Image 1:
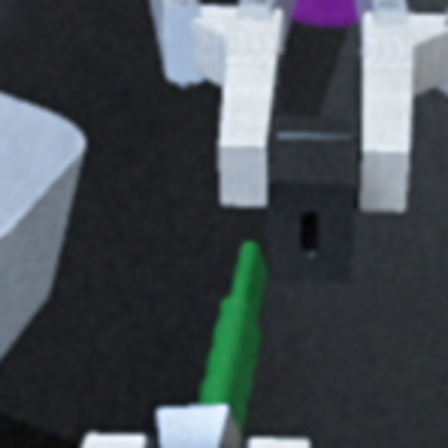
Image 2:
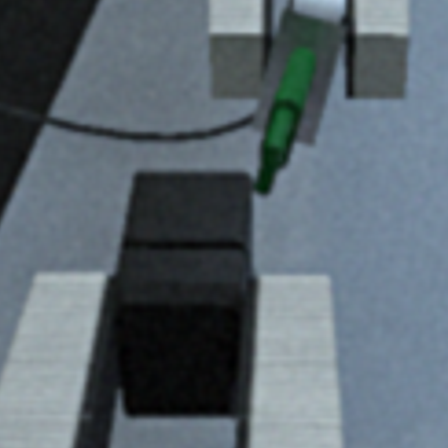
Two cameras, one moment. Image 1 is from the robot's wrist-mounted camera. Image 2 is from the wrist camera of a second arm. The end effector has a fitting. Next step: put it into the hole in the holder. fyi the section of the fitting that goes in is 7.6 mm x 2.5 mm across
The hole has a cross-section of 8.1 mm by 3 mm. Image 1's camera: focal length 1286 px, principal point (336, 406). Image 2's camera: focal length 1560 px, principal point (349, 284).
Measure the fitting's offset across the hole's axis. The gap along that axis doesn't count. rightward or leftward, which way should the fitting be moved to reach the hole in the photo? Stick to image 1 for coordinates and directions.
rightward
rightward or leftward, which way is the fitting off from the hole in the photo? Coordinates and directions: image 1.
leftward
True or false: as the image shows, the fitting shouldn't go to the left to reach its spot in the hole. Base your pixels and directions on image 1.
True
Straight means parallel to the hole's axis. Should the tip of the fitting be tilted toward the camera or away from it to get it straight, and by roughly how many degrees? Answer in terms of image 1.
Away from the camera, 11°
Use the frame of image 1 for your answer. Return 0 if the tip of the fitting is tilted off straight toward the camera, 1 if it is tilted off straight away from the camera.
0
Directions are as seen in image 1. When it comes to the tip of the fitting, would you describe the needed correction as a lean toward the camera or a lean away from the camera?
Away
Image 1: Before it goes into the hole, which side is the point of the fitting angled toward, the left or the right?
It's angled toward the right.
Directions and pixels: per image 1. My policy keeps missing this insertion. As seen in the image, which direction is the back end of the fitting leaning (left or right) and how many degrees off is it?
Left, 4 degrees
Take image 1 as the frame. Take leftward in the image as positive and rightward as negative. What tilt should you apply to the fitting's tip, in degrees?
4°
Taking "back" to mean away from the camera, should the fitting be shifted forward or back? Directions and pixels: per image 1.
back
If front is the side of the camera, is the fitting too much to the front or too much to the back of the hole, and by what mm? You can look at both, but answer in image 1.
Too much to the front, 1.9 mm.
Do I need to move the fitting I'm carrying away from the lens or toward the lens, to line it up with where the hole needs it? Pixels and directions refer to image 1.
I need to move it away from the lens.
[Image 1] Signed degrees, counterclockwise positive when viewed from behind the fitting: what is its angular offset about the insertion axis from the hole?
+14
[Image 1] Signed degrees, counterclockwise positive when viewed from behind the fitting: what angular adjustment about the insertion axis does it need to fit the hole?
-14
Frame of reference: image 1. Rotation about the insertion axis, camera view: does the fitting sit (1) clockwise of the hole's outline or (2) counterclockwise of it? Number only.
2
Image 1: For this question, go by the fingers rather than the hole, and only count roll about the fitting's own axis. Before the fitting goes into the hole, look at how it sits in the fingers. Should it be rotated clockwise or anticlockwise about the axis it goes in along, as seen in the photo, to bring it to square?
It should be rotated clockwise.
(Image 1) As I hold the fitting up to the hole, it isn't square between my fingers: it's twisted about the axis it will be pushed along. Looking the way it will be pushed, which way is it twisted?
Counterclockwise
